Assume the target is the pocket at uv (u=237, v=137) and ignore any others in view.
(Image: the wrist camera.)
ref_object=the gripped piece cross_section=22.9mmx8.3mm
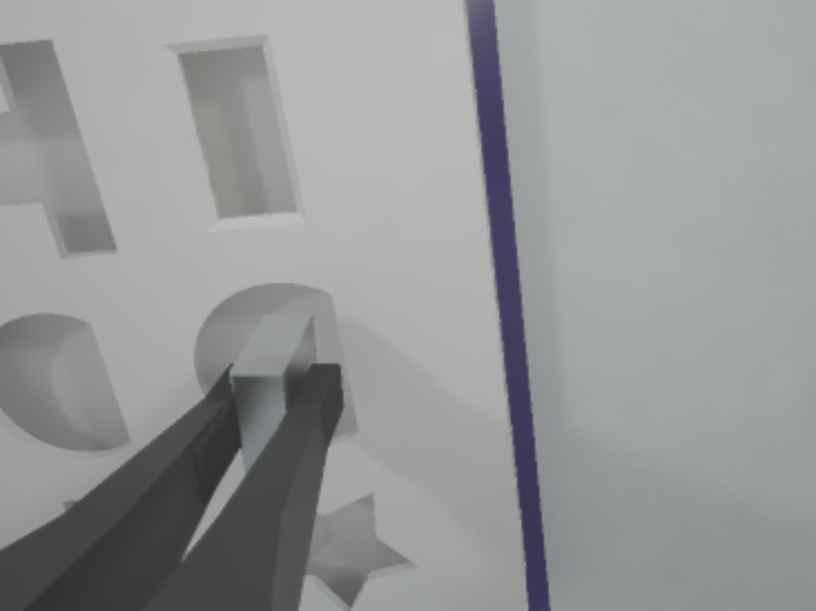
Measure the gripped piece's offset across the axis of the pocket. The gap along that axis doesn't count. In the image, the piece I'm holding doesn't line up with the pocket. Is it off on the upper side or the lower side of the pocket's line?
lower
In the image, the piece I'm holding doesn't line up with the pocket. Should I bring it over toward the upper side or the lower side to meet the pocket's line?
upper
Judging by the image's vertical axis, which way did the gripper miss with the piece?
Down
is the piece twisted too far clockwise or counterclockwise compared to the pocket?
clockwise
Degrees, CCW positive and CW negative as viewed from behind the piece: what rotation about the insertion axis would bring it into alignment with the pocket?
5°
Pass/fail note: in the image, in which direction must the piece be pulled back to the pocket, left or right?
Left
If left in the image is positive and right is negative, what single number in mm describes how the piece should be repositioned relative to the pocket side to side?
+7.7 mm
